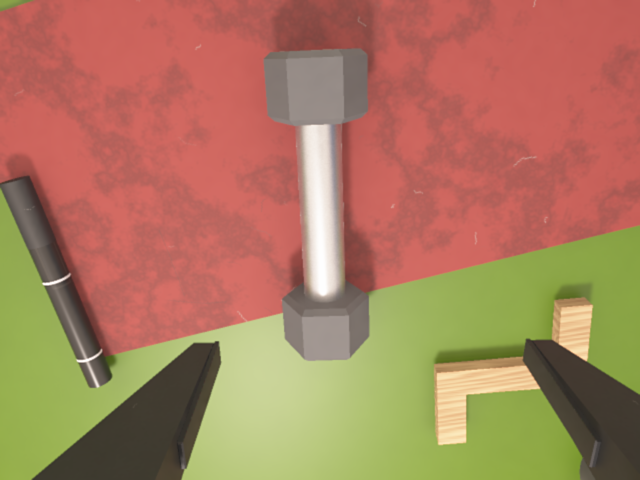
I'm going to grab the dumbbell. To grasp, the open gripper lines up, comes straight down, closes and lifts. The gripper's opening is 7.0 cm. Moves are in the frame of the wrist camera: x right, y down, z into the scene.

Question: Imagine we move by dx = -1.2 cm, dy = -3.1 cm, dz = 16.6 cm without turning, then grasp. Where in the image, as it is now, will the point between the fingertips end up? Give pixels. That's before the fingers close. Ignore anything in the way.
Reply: [319, 230]

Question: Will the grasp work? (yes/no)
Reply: yes

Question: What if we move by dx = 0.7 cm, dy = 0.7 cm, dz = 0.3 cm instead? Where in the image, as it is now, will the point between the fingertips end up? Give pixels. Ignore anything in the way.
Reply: [401, 375]

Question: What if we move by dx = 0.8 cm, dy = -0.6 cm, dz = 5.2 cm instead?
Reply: [380, 298]
